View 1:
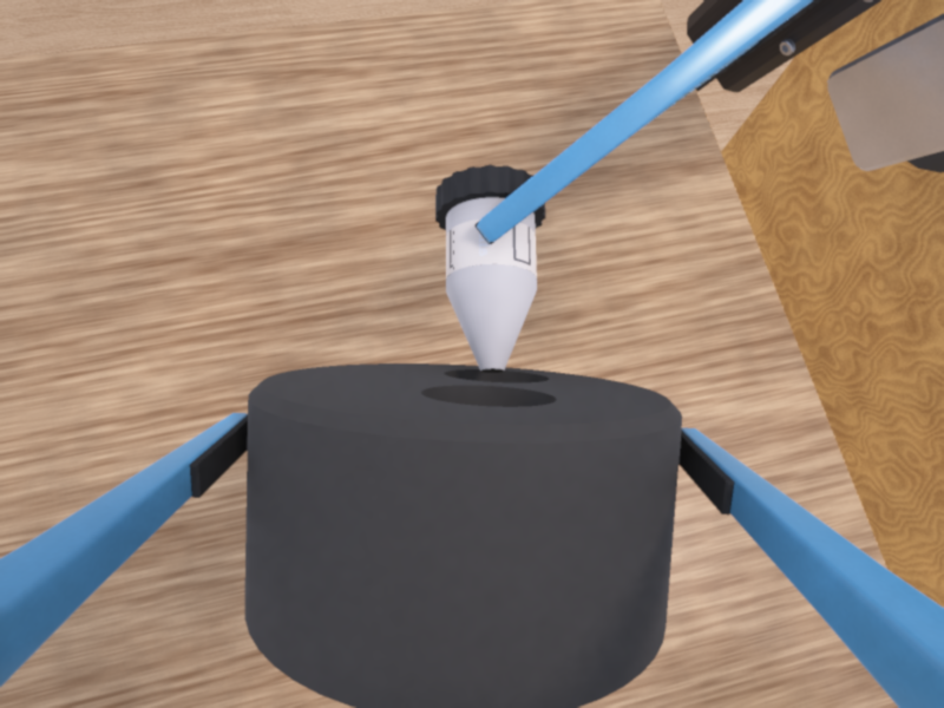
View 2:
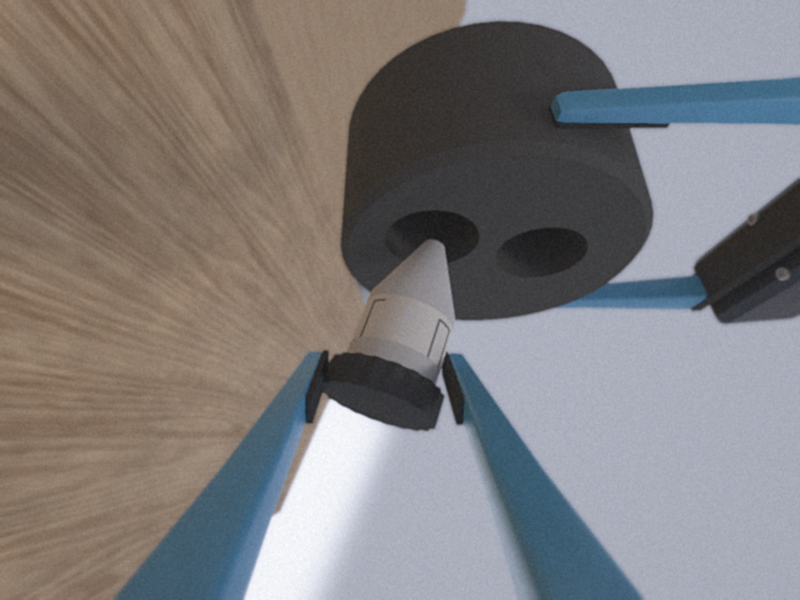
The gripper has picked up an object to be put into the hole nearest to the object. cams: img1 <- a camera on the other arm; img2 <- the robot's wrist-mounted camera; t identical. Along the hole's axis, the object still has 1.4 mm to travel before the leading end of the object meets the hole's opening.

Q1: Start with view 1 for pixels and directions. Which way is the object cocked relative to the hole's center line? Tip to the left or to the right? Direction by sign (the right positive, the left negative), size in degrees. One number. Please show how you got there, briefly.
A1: Tip at [492, 370]
50 mm back along its center line: [490, 199]
If it were straight, that would be at [502, 179]
The difference has a component of 11.7 px to the left
At about 3.67 px/mm, that's 11.7 / 3.67 = 3.2 mm
Its tail end leans asin(3.2 / 50) = 4° that way, so its tip points to the right
Answer: +4
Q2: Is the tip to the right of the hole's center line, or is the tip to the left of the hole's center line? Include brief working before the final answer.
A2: Tip at [492, 370], hole at [496, 375]
Gap along the axis ≈ 1.4 mm
Pushed straight in, it lands at [492, 375]
Its miss has a component of 4.3 px to the left
Scale that way ≈ 3.74 px/mm
Offset = 4.3 / 3.74 = 1.1 mm
Answer: left
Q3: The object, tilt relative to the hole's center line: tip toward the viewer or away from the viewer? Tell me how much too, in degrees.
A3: toward, 18°
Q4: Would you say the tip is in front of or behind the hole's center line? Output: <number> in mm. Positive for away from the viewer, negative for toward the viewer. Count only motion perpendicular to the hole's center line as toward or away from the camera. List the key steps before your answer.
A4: View 1: tip at [492, 370], hole at [496, 375]
View 2: tip at [434, 246], hole at [431, 239]
Let g be the gap along the axis, d the offset away from view 1's camera, and s the offset to the right in view 1
s ≈ -1.1 mm
In view 1 it looks 1.2 mm out along the axis: 0.99 g + 0.12 d = 1.2
In view 2 it looks 0.7 mm across the axis (right is positive): -0.97 d + 0.25 s = 0.7
Solving: g = 1.3 mm, d = -1.0 mm
Answer: -1.0
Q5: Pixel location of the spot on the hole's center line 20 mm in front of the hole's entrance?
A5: [500, 300]
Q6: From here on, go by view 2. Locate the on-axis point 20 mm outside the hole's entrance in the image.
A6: [433, 299]
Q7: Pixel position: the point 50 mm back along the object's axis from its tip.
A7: [379, 402]
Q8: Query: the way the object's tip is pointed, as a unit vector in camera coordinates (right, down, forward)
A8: [0.31, -0.84, 0.44]
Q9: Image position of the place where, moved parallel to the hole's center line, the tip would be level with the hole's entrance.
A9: [434, 242]
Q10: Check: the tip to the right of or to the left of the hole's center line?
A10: right
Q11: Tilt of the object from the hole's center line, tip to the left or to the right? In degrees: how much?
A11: right, 18°
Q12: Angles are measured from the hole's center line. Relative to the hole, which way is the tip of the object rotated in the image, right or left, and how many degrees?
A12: Right, 18 degrees
